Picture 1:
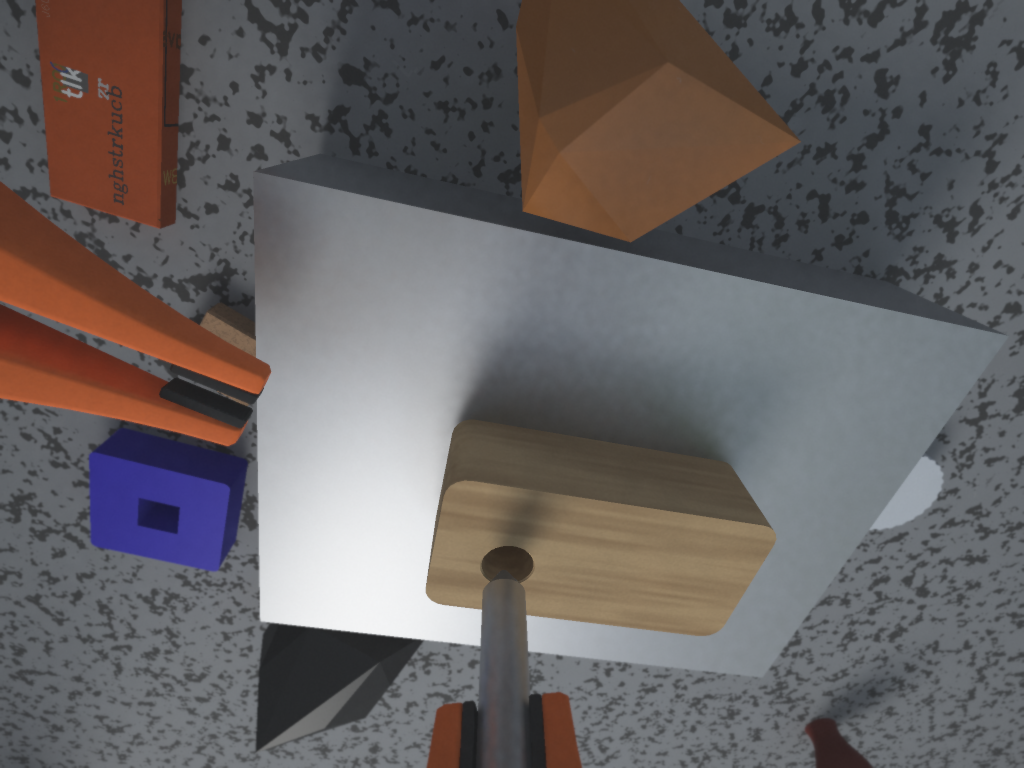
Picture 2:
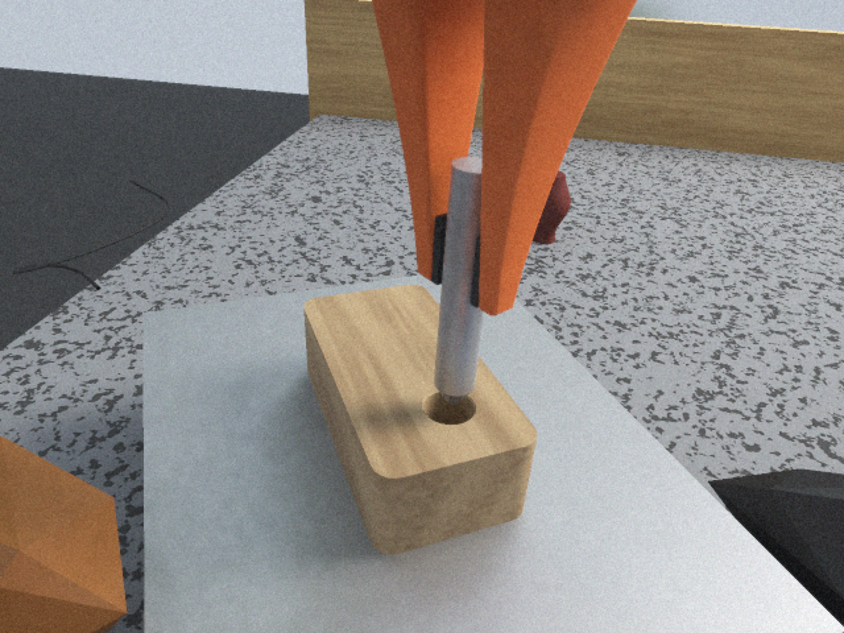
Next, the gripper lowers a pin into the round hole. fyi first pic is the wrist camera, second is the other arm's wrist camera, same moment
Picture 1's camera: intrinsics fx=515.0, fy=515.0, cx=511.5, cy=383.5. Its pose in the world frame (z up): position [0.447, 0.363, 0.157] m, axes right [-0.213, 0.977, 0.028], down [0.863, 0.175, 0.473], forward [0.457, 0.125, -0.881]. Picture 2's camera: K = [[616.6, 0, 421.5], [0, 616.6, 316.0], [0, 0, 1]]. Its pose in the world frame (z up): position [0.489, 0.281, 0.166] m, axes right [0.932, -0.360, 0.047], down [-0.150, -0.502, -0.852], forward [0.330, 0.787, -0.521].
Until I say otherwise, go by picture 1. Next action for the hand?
It's lined up and straight, so slide it straight in.
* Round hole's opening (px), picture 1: [507, 566]
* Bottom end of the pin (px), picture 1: [503, 573]
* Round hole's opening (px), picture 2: [448, 406]
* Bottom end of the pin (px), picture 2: [452, 402]
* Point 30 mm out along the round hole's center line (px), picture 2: [458, 299]
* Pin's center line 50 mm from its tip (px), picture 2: [472, 205]
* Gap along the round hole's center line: 1.9 mm
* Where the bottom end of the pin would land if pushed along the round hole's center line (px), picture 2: [451, 408]
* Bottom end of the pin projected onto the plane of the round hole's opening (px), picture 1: [503, 566]

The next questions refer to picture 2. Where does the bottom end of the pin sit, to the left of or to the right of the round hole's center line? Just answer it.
Right

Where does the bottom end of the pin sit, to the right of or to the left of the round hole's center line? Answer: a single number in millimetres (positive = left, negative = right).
-0.7
